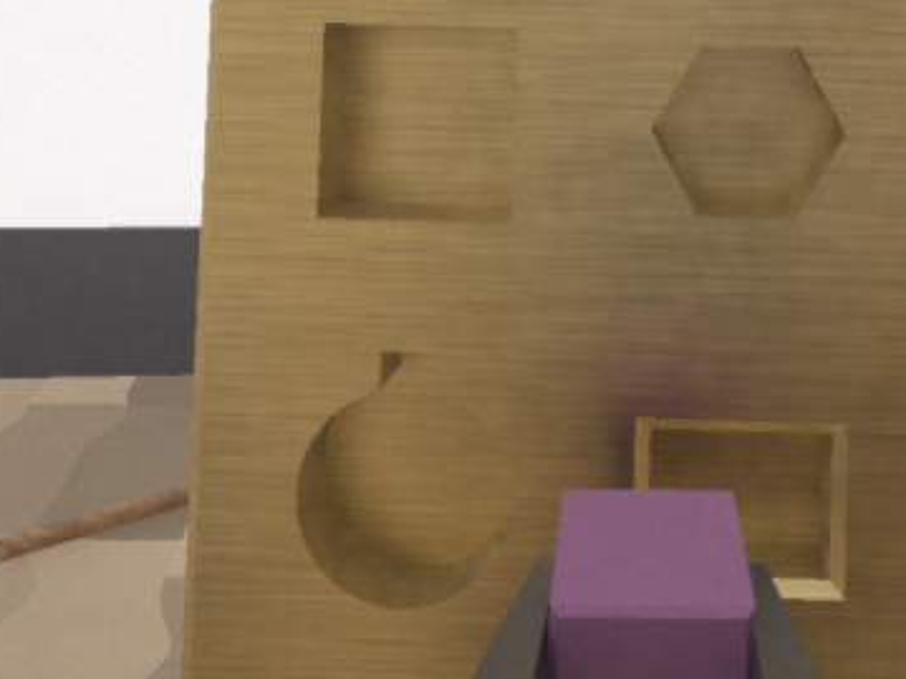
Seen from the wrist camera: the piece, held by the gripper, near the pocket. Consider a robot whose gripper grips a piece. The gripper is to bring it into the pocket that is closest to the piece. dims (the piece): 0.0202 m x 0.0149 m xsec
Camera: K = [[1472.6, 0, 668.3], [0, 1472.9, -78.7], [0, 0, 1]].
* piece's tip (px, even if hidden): (647, 550)
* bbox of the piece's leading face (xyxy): [568, 493, 725, 606]
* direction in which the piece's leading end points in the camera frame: [-0.03, 0.03, 1.00]
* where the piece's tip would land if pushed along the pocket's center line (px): (651, 498)
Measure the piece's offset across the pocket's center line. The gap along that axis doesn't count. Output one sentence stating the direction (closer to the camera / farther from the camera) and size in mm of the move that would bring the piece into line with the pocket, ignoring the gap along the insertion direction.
Move it 1.3 mm farther from the camera.
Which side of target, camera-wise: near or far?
Near.
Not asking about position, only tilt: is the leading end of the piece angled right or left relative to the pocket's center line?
left
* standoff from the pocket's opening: 18.2 mm
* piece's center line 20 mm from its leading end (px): (649, 625)
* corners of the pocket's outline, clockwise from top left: (649, 432), (833, 437), (830, 585), (645, 579)
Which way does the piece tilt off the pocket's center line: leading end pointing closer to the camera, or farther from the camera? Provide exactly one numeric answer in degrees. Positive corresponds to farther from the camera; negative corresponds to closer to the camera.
-1
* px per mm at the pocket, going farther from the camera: 7.7
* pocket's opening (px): (739, 508)
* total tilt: 3 deg
